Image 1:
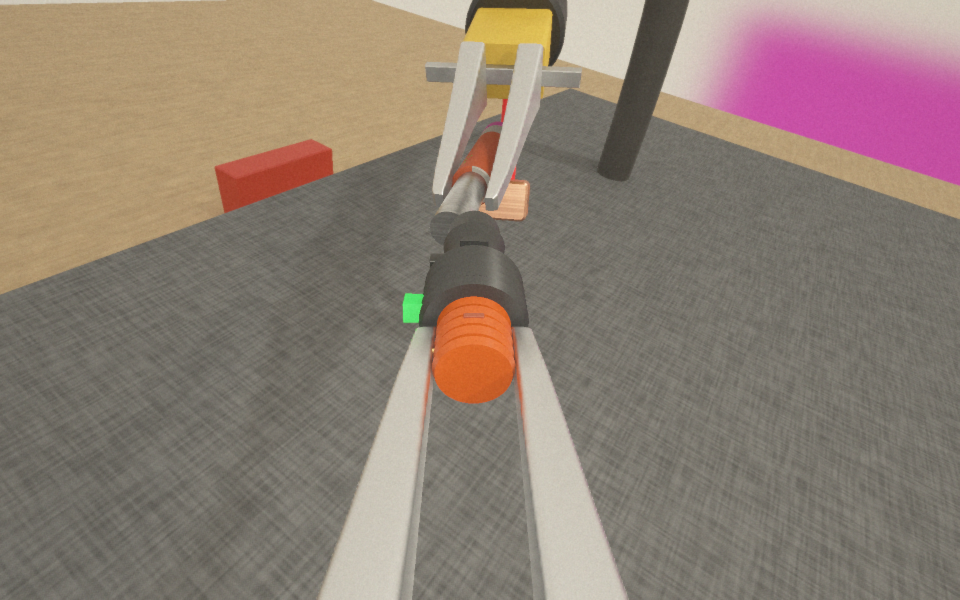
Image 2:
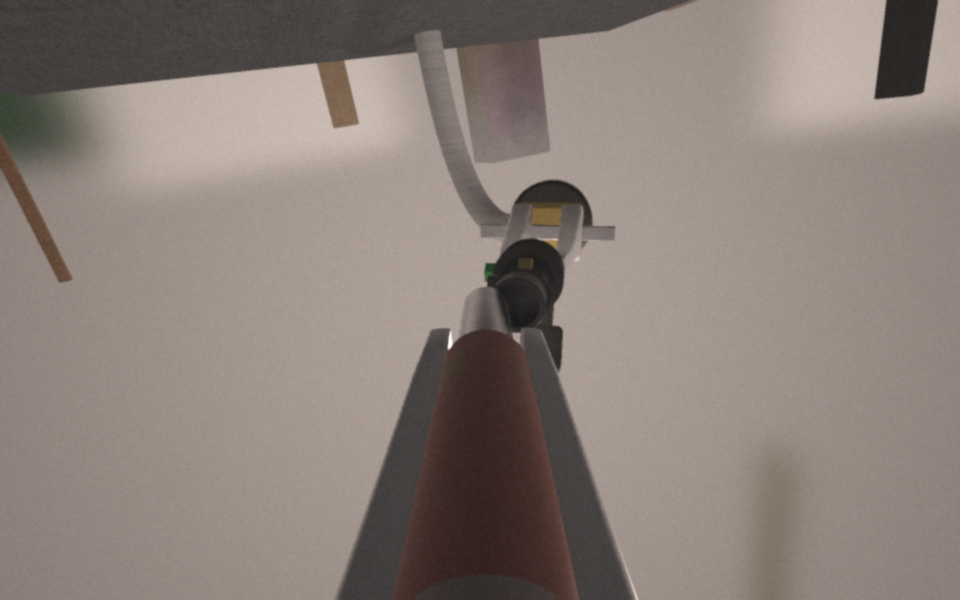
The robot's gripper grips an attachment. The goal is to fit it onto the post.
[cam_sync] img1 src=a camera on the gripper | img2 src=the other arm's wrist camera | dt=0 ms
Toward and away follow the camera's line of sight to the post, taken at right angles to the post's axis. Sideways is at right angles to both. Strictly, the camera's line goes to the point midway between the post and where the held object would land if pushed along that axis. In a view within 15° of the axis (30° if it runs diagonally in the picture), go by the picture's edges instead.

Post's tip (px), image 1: (448, 229)
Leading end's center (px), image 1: (474, 234)
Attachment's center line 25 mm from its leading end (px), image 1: (474, 269)
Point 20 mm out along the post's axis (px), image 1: (434, 255)
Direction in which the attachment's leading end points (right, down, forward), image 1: [-0.02, -0.54, 0.84]
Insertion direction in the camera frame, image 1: [0.16, -0.53, 0.83]
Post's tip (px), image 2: (485, 308)
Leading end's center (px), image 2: (516, 306)
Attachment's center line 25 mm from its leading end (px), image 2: (524, 287)
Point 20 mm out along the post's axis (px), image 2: (485, 291)
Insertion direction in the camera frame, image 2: [0.00, 0.27, -0.96]
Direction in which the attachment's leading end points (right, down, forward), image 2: [-0.18, 0.25, -0.95]
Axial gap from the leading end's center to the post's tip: 1.7 mm
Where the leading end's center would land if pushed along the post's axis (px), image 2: (516, 307)
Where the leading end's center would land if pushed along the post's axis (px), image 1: (475, 232)
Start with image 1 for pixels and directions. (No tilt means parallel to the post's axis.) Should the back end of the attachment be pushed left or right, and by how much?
Left, 9°
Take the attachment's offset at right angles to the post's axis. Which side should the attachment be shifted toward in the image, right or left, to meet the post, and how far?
Left, 8.9 mm
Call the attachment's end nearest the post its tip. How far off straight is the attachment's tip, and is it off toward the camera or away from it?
5°, away from the camera
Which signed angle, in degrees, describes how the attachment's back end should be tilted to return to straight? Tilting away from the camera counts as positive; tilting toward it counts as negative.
+5°
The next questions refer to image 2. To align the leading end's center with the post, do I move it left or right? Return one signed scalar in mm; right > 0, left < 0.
-9.6
